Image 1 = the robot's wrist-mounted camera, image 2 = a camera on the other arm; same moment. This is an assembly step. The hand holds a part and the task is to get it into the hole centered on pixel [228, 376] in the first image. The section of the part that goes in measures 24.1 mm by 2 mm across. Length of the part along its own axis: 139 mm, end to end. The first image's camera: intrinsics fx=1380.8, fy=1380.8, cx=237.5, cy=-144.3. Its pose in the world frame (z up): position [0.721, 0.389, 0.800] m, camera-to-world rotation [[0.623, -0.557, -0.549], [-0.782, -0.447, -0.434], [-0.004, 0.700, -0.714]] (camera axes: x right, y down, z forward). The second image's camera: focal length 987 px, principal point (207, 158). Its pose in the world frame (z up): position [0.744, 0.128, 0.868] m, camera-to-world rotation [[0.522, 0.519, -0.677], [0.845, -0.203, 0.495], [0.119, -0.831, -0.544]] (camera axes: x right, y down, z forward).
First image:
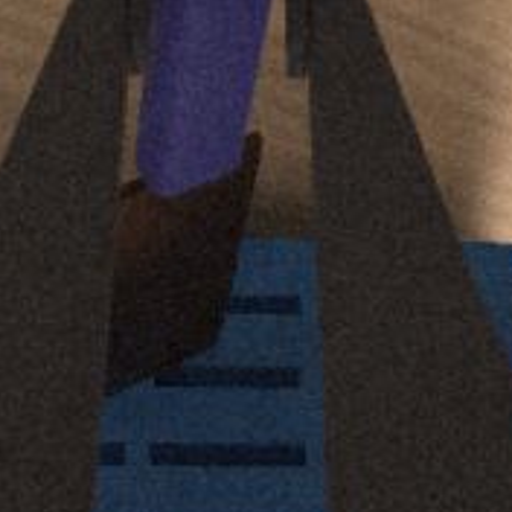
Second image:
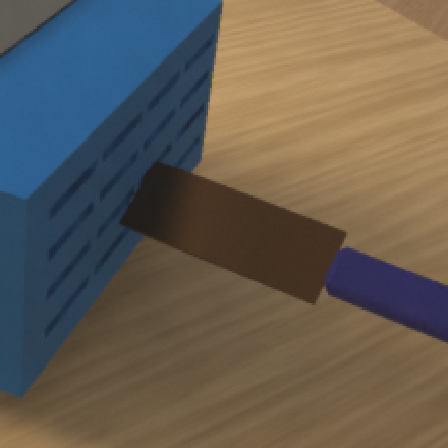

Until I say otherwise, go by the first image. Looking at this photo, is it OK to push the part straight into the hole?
No. Tilt the part's back end 5° left, pivoting on its tip. Roll it 29° clockwise, as seen from its back end. Move the part 13 mm right. Then slide it straight in.
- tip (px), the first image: (154, 372)
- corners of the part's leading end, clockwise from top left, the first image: (91, 399), (213, 341), (215, 345), (93, 404)
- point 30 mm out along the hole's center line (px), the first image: (231, 290)
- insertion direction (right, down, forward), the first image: [-0.02, 0.71, 0.70]
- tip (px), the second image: (137, 191)
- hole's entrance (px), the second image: (116, 211)
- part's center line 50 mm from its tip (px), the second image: (286, 250)
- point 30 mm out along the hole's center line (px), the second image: (210, 243)
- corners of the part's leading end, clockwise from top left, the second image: (154, 160), (155, 162), (119, 224), (118, 222)
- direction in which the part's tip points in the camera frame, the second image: [-0.89, -0.33, 0.31]
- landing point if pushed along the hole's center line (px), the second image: (134, 190)
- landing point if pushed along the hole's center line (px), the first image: (155, 374)

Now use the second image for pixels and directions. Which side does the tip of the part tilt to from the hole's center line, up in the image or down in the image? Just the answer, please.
up

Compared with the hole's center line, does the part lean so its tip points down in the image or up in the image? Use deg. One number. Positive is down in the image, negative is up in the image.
-3
